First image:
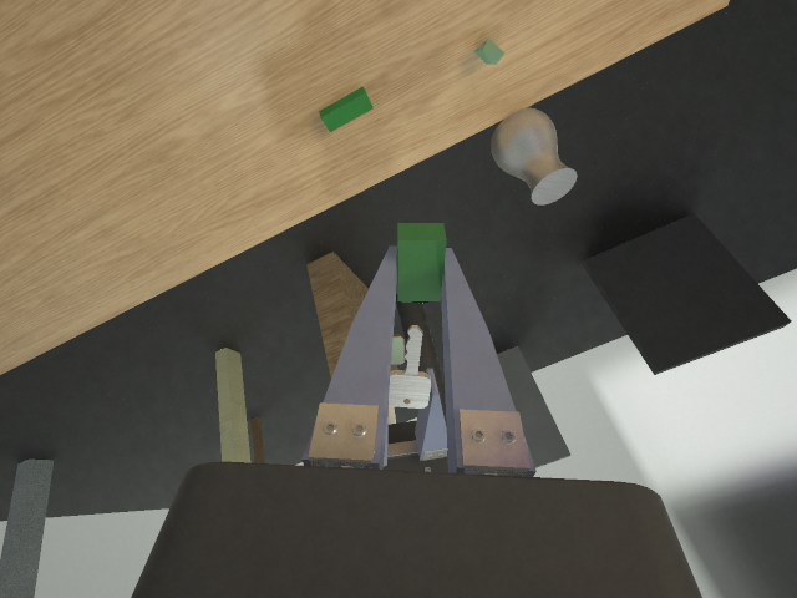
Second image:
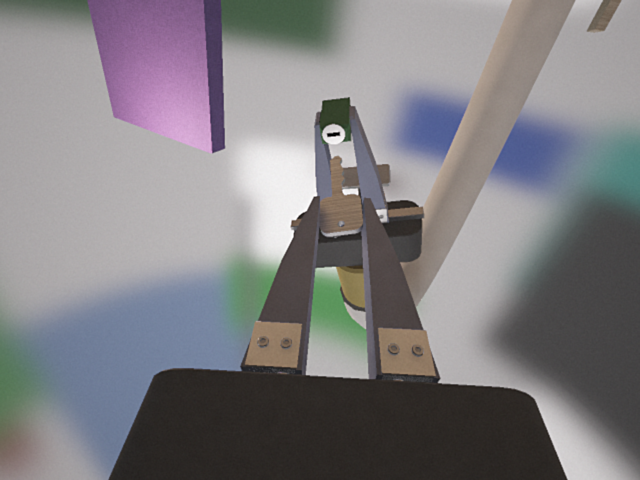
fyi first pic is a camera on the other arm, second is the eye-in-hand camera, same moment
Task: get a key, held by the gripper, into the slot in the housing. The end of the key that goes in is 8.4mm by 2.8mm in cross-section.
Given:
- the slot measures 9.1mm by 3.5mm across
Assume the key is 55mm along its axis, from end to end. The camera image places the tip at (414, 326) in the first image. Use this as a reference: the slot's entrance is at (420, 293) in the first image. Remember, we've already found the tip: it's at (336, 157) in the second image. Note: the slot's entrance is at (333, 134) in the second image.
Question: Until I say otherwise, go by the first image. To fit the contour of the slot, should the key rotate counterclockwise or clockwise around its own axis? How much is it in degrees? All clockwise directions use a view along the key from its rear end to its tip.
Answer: 4° clockwise

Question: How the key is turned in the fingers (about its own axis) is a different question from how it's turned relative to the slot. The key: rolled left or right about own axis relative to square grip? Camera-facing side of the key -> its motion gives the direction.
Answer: Left

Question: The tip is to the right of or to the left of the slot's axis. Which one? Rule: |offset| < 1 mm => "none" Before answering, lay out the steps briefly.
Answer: Tip at (414, 326), slot at (420, 293)
Gap along the axis ≈ 17.9 mm
Pushed straight in, it lands at (416, 300)
Its miss has a component of 3.9 px left
Scale that way ≈ 2.12 px/mm
Offset = 3.9 / 2.12 = 1.8 mm
=> Left

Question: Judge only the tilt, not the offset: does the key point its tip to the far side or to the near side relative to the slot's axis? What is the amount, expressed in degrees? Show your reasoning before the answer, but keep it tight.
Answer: Tip at (414, 326)
50 mm back along its center line: (407, 399)
If it were straight, that would be at (412, 386)
The difference has a component of 13.8 px to the near side
At about 1.47 px/mm, that's 13.8 / 1.47 = 9.4 mm
Its rear end leans asin(9.4 / 50) = 11° that way, so its tip points to the far side
=> 11° to the far side

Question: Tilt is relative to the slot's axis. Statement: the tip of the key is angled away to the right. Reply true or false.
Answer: true

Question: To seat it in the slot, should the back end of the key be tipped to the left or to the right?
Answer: right

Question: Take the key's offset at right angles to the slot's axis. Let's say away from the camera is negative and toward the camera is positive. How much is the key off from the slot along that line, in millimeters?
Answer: +4.7 mm

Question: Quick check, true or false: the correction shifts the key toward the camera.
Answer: False

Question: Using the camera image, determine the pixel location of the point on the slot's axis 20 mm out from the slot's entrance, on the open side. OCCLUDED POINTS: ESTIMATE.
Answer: (418, 323)

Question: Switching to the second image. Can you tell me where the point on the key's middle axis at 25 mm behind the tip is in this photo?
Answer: (339, 189)

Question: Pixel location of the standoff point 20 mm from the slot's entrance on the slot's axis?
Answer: (332, 153)

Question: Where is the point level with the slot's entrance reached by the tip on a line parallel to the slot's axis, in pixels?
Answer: (337, 140)

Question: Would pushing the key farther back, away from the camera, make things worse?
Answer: Yes

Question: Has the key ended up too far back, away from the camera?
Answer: Yes
